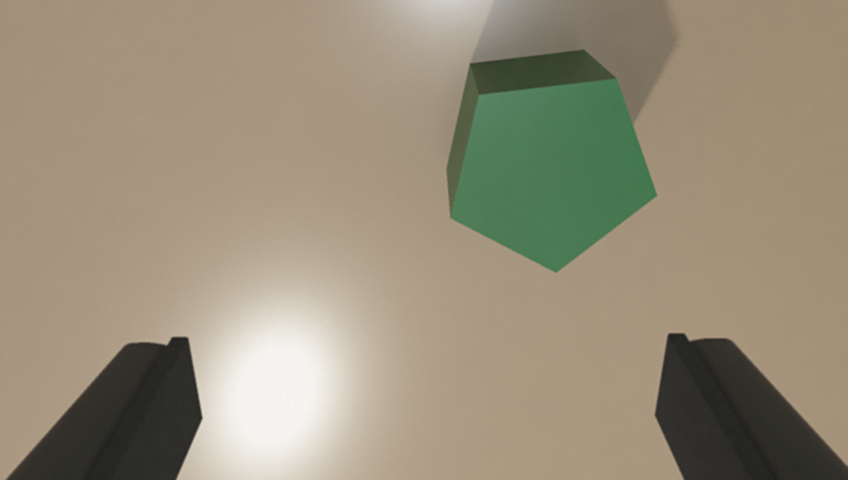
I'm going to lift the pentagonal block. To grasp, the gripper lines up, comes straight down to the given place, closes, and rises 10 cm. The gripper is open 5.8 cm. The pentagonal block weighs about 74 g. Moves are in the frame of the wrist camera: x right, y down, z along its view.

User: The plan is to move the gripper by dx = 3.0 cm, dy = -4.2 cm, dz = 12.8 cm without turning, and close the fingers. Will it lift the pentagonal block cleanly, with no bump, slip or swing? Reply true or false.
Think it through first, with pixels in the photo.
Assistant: Open fingertips: (428, 159) and (618, 157)
Their height above the table: 1.1 cm
Way in: a finger hits the pentagonal block at (645, 204).
Answer: false
